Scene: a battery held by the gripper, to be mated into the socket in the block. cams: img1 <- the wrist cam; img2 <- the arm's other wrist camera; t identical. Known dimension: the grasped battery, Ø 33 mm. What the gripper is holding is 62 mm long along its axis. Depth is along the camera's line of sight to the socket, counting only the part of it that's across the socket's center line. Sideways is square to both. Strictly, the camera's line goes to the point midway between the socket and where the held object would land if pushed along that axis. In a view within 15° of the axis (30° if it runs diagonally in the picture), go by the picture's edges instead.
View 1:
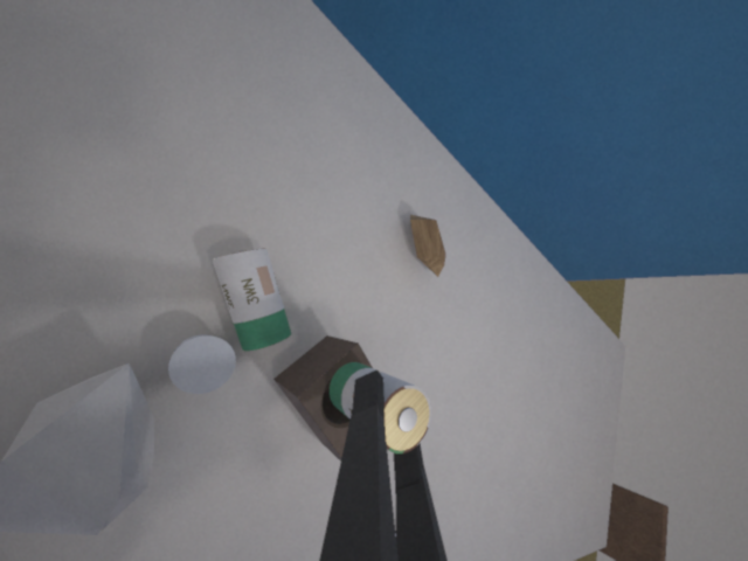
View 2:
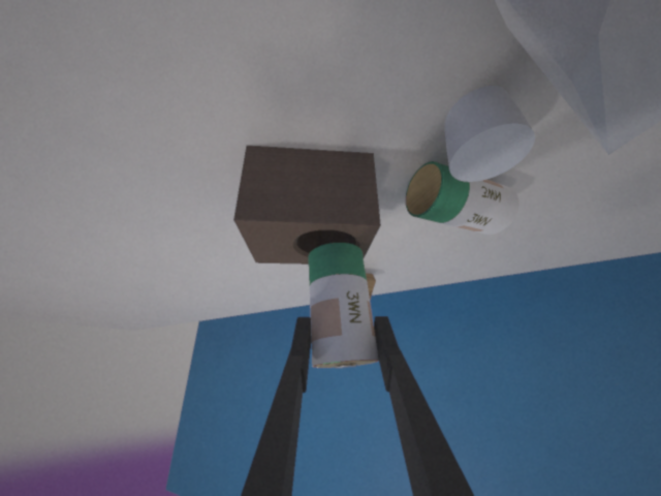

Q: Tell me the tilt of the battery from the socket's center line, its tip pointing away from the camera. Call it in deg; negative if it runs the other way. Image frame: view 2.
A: 4

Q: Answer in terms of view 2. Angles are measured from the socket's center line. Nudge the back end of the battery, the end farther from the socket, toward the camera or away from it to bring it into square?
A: Away from it

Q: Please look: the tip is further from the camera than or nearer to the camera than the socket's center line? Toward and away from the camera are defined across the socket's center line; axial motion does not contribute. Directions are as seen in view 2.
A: Further

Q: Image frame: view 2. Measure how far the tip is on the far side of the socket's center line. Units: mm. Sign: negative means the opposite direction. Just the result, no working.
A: 7.2

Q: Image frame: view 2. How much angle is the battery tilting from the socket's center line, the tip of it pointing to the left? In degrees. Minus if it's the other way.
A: 4

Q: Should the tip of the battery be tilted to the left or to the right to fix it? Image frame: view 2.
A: The tip should be tilted to the right.

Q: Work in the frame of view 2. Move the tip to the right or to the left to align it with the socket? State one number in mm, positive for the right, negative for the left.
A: -5.3

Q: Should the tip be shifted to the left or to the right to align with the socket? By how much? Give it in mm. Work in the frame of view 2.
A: Left, 5.3 mm
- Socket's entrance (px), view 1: (346,398)
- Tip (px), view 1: (351,386)
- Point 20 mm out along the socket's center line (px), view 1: (363,408)
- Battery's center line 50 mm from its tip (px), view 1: (394,411)
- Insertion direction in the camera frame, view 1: [-0.60, 0.00, 0.80]
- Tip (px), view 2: (335,256)
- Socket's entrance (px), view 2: (326,246)
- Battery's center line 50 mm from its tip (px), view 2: (343,341)
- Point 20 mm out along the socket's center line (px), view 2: (326,279)
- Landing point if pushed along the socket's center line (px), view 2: (335,251)
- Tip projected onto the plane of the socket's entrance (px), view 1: (349,385)

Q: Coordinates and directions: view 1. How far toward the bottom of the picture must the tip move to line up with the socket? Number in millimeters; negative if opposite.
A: 8.5

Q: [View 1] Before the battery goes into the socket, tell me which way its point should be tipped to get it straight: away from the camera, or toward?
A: Toward

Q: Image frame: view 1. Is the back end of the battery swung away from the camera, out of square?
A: No
